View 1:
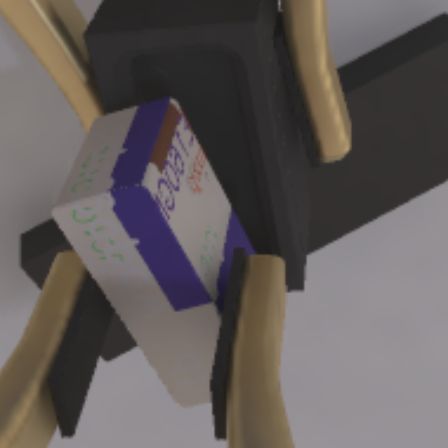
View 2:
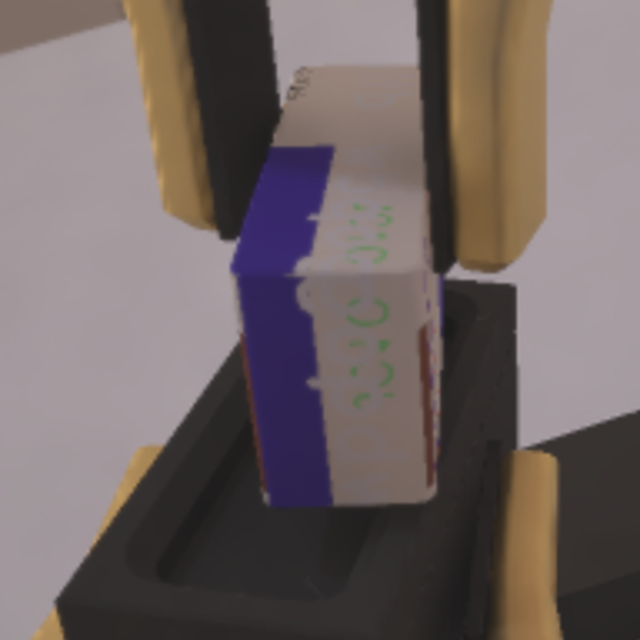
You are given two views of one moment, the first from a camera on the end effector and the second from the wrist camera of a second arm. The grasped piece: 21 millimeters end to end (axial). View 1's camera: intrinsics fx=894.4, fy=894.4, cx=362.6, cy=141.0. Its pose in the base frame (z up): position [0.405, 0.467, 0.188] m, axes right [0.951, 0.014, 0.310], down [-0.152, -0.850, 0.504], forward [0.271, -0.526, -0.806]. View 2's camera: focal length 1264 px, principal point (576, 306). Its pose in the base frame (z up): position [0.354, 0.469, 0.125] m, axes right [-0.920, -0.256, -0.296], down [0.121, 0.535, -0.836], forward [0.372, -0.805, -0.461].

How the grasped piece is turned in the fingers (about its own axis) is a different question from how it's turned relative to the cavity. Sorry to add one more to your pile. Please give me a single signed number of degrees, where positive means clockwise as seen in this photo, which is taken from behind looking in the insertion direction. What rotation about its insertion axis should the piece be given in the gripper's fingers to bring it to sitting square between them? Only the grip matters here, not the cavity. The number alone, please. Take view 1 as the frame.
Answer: 19.5
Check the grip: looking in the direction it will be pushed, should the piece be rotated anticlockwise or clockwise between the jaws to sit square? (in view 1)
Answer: It should be rotated clockwise between the jaws.
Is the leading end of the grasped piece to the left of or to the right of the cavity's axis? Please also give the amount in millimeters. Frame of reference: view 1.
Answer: 1.0 mm left
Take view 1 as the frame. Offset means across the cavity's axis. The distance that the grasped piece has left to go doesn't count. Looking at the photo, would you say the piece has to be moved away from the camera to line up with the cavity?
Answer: No
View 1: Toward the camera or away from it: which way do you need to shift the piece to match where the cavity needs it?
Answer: Toward
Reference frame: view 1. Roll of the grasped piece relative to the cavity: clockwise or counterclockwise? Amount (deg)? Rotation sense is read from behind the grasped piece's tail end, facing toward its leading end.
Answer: 12.8° counterclockwise
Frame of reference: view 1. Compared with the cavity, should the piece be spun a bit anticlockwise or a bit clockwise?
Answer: clockwise
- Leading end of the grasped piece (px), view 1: (188, 210)
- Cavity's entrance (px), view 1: (203, 177)
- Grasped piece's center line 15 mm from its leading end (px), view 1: (171, 276)
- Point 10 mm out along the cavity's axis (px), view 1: (193, 217)
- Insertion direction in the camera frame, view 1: [0.00, -0.56, 0.83]
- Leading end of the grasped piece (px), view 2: (367, 363)
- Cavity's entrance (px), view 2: (325, 412)
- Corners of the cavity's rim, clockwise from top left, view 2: (319, 287), (463, 300), (334, 586), (140, 562)
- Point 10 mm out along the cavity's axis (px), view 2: (315, 317)
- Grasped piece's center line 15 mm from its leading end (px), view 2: (354, 217)
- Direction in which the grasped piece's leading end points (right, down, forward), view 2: [-0.01, 0.85, 0.52]
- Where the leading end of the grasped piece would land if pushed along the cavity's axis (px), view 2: (369, 388)
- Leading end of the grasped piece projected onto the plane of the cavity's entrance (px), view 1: (191, 200)
